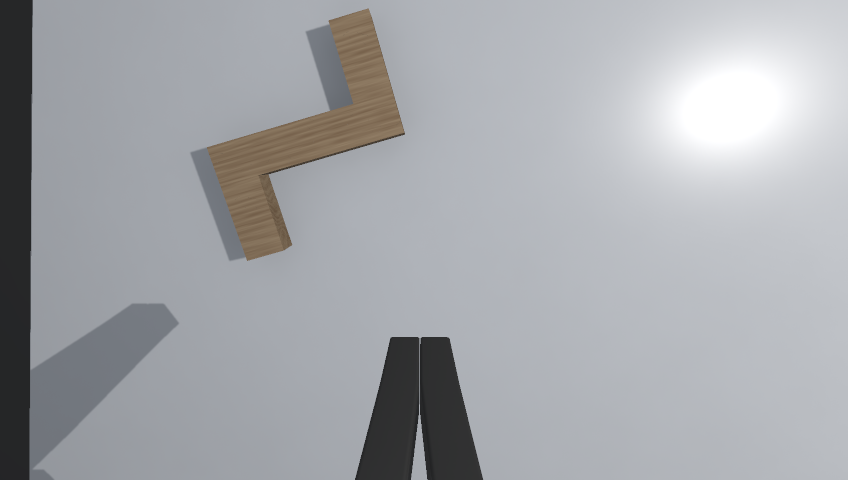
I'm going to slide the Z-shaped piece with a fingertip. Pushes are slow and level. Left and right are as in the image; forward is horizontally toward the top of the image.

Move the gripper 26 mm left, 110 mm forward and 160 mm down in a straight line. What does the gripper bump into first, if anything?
The Z-shaped piece
